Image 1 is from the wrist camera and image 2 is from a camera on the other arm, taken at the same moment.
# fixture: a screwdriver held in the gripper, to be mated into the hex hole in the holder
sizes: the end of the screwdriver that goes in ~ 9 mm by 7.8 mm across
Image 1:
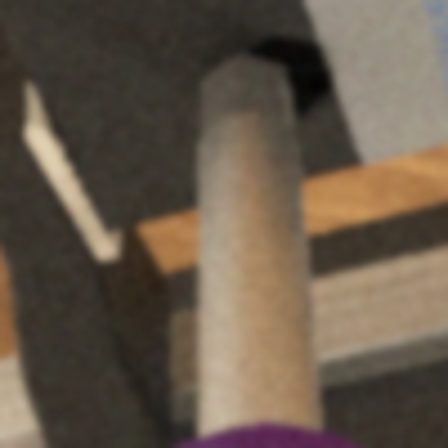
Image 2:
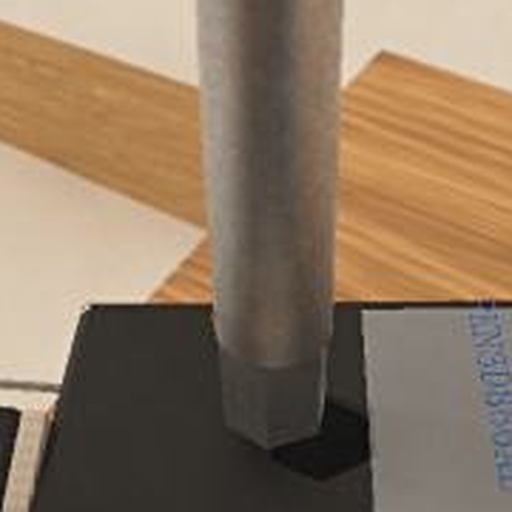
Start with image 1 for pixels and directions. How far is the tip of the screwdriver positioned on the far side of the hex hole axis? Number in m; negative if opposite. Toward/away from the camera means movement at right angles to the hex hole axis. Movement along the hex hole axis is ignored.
0.0002

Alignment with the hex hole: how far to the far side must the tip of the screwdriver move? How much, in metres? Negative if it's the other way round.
-0.0002

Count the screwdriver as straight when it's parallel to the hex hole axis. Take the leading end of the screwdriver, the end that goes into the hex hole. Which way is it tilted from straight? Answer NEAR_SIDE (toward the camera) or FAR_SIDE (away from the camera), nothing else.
NEAR_SIDE

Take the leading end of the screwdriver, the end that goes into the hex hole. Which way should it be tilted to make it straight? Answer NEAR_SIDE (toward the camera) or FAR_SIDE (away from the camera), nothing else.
FAR_SIDE

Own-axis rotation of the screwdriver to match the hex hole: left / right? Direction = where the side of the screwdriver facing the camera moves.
left

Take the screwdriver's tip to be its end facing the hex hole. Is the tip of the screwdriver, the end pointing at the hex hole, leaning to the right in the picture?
No
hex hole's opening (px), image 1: (287, 78)
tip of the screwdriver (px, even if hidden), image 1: (246, 89)
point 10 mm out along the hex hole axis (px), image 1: (288, 137)
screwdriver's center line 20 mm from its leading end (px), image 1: (252, 224)
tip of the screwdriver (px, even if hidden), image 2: (275, 412)
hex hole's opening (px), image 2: (320, 434)
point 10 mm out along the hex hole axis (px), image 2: (320, 346)
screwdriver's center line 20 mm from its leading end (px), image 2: (272, 221)
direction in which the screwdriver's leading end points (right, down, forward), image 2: [-0.01, 0.77, 0.63]
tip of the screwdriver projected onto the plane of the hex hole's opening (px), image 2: (276, 426)
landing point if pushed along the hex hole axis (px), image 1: (246, 80)

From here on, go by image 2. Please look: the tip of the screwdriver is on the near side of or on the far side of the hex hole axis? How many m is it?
0.0011 m to the far side

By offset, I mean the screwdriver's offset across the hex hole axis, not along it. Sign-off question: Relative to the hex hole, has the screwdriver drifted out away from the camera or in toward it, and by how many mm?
Out away from the camera, 1.1 mm

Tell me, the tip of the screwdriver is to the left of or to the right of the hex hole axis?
left

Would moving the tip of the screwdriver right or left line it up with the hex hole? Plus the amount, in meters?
0.0037 m right
